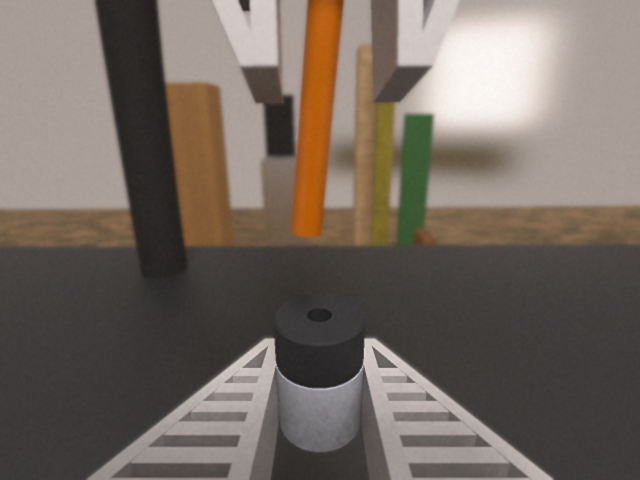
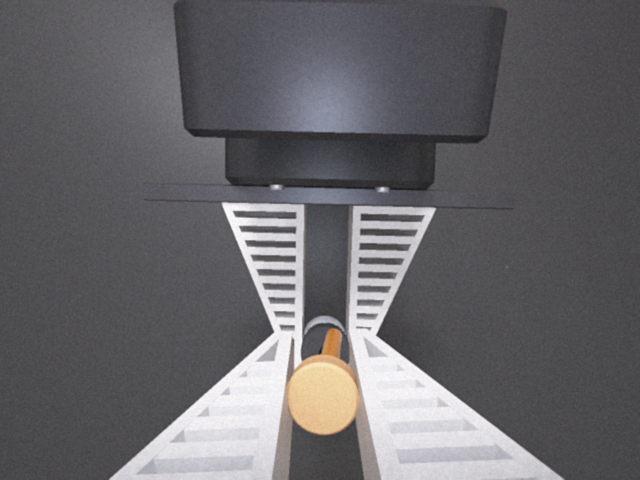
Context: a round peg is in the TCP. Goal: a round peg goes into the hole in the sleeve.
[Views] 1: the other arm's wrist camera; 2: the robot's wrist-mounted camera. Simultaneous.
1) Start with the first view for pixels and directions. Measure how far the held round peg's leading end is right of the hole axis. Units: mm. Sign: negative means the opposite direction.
-1.9
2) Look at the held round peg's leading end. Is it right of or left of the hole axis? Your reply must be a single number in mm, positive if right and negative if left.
-1.9
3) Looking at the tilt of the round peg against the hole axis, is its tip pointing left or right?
Left
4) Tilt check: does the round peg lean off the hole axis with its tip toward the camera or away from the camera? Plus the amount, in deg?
Toward, 5°
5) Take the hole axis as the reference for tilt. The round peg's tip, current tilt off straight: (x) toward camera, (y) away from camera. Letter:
x
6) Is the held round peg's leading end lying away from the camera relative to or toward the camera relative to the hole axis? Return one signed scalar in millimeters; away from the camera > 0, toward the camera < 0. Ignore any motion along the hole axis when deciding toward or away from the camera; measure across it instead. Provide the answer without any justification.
-9.3
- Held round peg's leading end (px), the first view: (306, 232)
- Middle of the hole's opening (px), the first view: (319, 314)
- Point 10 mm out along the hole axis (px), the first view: (318, 264)
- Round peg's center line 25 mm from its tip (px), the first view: (323, 27)
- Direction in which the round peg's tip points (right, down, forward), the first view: [-0.09, 0.96, 0.27]
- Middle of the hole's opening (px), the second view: (325, 352)
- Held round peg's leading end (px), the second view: (334, 336)
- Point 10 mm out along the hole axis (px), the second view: (326, 361)
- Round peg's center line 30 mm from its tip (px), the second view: (325, 383)
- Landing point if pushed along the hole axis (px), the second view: (331, 323)
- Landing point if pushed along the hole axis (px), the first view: (308, 348)
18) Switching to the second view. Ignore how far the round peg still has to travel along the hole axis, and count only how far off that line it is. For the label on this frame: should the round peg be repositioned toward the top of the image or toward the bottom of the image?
Bottom
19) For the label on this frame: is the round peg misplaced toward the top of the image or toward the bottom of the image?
Top
